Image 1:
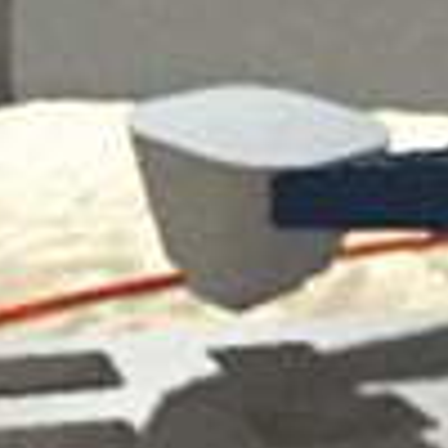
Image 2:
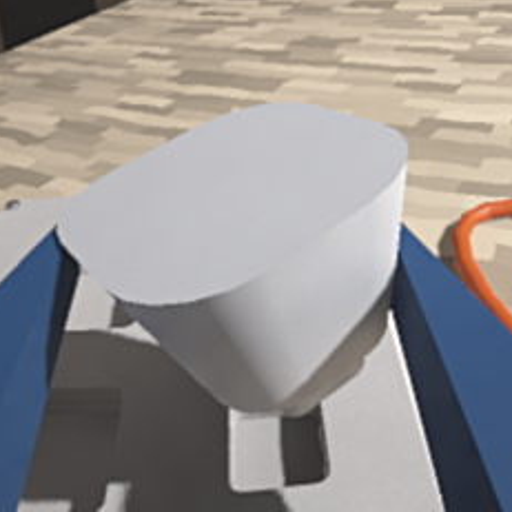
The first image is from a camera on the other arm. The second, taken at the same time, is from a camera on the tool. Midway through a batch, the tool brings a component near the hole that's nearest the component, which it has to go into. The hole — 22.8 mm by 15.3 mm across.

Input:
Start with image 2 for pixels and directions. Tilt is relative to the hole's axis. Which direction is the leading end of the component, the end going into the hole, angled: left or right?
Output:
right
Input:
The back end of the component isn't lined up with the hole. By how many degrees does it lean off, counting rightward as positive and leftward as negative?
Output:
-11°
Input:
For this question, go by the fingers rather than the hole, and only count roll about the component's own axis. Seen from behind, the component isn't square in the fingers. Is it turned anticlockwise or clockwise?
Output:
anticlockwise
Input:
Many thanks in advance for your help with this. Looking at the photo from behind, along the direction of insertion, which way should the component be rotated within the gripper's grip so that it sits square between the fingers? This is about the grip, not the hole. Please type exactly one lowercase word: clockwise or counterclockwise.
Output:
clockwise
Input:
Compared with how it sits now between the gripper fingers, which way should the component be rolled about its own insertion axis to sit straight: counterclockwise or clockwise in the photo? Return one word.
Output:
clockwise
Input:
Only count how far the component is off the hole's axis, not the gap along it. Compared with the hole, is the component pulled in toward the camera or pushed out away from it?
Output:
Pushed out
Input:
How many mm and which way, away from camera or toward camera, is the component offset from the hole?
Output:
3 mm away from the camera.
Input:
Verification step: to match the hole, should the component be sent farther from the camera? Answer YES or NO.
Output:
NO
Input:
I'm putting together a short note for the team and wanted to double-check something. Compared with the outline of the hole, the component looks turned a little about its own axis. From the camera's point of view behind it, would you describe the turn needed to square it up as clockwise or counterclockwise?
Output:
Clockwise
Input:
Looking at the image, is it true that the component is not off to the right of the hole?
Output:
No
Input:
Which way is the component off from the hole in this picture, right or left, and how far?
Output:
Right, 4 mm
